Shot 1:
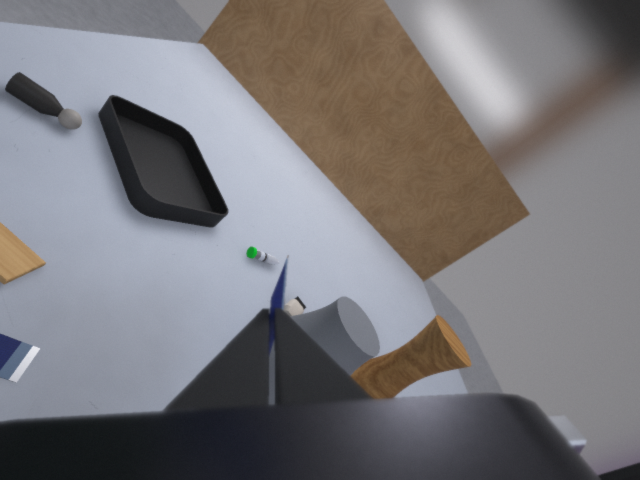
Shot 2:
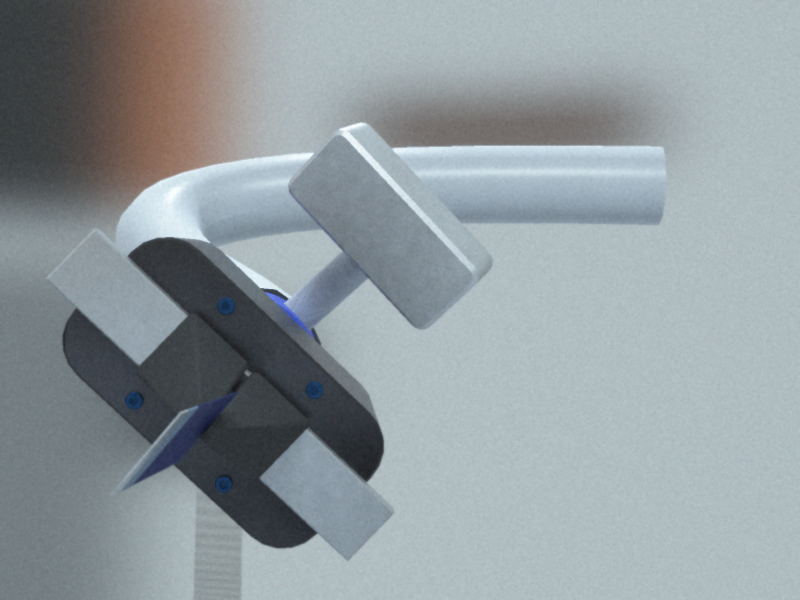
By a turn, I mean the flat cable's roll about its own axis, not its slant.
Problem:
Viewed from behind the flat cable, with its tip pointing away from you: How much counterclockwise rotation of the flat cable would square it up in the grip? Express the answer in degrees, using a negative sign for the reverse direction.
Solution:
4

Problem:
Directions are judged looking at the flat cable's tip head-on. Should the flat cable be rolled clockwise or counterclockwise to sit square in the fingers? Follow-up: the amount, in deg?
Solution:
clockwise, 4°

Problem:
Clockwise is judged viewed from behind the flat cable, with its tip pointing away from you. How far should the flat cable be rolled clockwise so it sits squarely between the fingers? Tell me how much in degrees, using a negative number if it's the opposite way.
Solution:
-4
